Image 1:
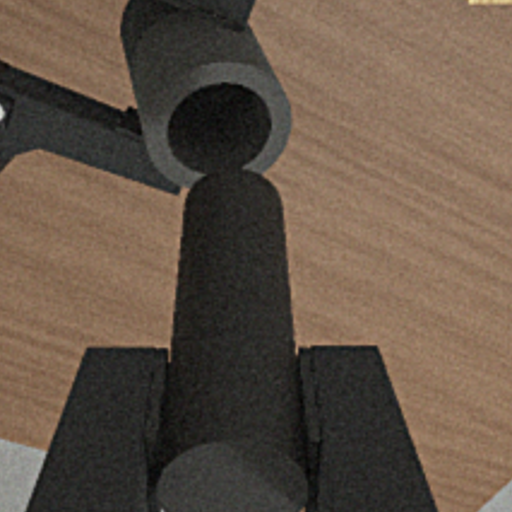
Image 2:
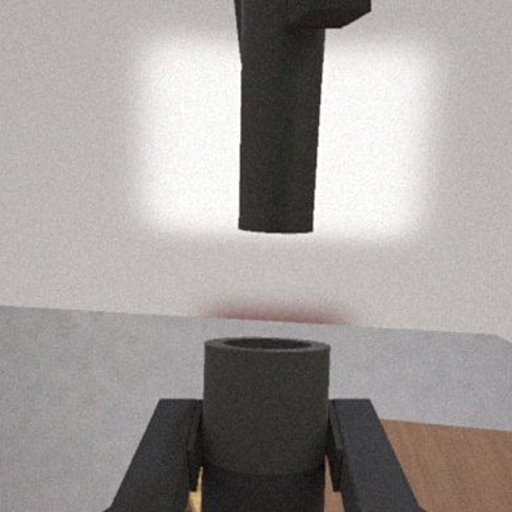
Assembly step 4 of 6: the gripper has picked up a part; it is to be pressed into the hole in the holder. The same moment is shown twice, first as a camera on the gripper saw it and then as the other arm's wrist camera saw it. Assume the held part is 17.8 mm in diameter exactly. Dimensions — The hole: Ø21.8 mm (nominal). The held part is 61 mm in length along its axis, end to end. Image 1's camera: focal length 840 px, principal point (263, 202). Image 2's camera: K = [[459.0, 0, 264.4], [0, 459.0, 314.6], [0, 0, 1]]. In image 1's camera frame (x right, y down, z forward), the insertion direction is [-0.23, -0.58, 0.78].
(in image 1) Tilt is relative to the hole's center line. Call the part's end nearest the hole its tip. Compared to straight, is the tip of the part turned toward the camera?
No
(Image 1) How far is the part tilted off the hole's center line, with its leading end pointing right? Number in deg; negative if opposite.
10
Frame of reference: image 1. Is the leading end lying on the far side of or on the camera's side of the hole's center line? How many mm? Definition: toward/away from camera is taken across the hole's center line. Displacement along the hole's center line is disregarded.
0.8 mm to the camera's side
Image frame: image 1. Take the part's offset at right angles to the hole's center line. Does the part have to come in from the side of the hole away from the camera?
No
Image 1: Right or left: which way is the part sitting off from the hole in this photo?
left
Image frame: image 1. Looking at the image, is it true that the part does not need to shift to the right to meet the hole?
No
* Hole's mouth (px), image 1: (219, 130)
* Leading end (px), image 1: (233, 210)
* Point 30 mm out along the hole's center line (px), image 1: (252, 218)
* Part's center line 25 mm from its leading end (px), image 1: (233, 299)
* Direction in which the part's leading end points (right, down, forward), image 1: [-0.03, -0.53, 0.84]
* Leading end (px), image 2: (275, 230)
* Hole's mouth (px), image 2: (267, 343)
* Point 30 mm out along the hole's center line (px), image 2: (271, 219)
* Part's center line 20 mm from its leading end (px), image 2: (279, 139)
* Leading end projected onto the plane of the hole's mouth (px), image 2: (271, 344)
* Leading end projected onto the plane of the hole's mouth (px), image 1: (205, 131)
